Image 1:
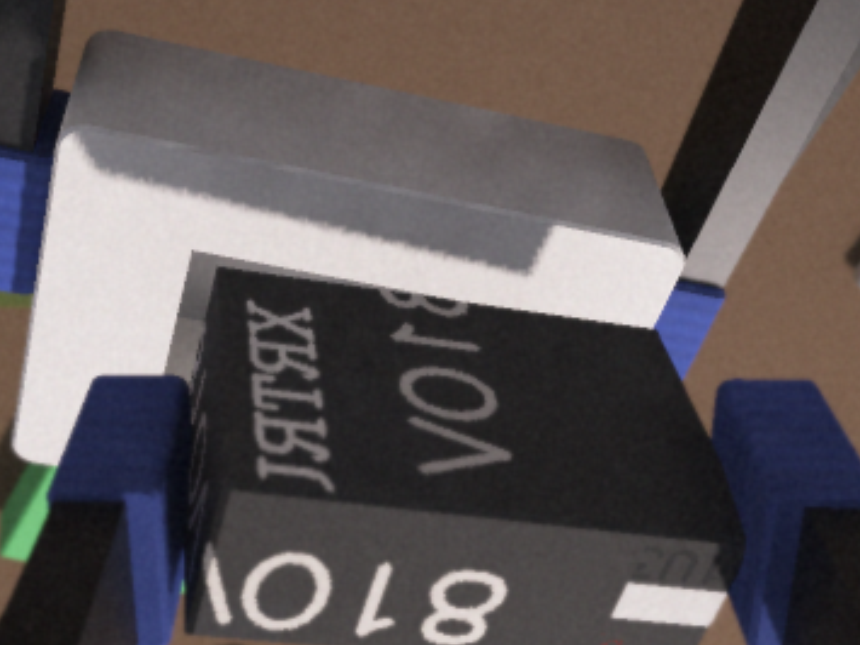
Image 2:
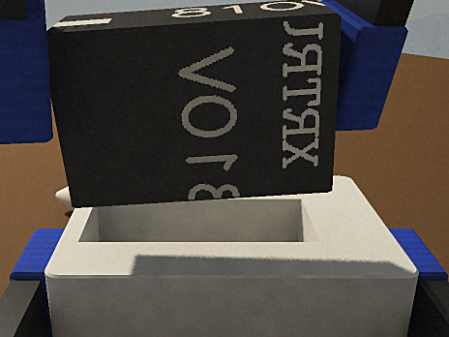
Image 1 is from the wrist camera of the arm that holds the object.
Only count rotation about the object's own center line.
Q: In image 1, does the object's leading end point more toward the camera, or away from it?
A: away

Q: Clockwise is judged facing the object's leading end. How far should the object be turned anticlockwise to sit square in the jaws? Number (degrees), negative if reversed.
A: -14
